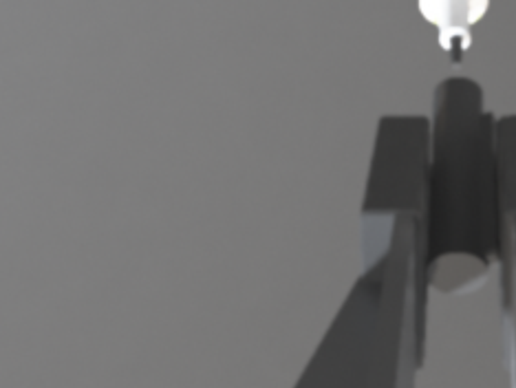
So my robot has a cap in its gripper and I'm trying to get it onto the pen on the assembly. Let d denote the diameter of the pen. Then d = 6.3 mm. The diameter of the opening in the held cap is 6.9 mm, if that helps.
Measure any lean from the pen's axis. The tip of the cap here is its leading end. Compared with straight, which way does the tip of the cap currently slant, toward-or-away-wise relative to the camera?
Away from the camera
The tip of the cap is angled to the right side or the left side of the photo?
It is angled to the right side.
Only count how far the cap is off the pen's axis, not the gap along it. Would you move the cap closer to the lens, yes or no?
No
